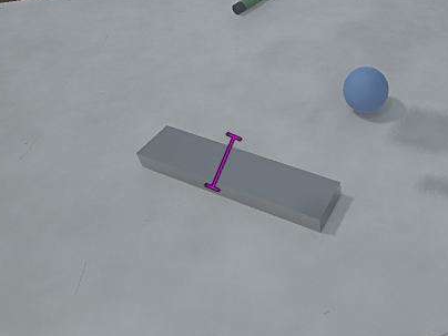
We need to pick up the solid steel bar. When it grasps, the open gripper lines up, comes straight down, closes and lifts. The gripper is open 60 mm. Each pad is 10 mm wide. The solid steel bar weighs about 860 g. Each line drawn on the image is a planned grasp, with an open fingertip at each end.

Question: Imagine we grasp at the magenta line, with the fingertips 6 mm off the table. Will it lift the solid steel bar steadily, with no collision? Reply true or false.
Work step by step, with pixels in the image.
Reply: Open fingertips: [212, 187] and [234, 136]
Way in: a finger hits the solid steel bar at [215, 180].
Answer: false
